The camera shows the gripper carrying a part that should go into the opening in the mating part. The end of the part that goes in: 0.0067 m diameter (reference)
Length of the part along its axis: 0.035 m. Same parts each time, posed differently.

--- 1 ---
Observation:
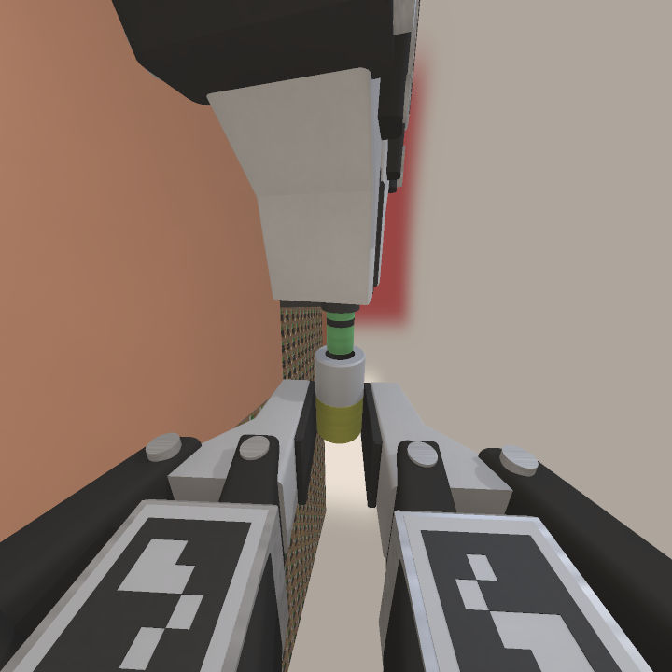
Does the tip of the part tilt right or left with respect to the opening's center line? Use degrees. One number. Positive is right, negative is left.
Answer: 0

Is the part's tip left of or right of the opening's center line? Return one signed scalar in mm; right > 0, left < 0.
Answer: 0

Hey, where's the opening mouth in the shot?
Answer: [340, 353]

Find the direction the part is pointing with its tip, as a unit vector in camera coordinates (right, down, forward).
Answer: [0.00, 0.93, 0.37]

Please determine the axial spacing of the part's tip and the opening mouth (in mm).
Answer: 1 mm

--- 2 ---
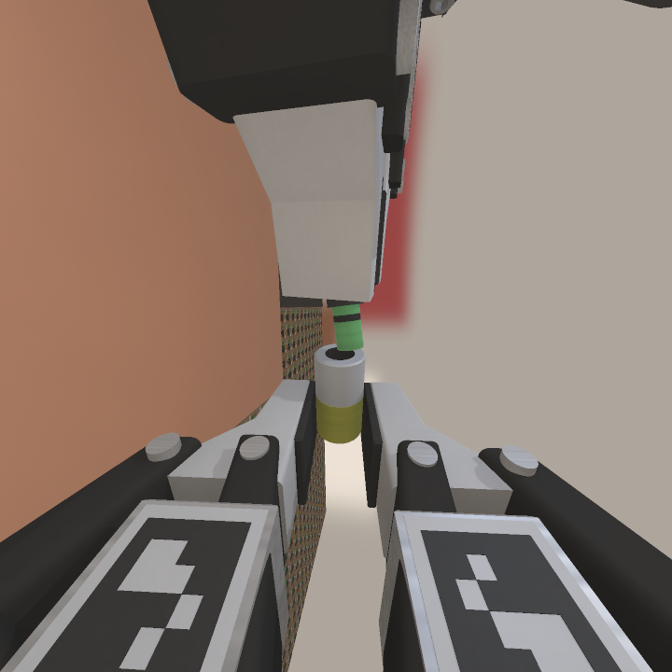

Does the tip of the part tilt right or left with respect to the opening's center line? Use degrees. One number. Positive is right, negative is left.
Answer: 8

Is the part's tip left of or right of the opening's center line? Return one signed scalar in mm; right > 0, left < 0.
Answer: 3

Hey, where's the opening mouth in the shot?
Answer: [340, 353]

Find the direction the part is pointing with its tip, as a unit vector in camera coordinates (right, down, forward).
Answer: [0.12, 0.99, 0.12]

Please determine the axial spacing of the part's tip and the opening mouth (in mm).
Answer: 2 mm
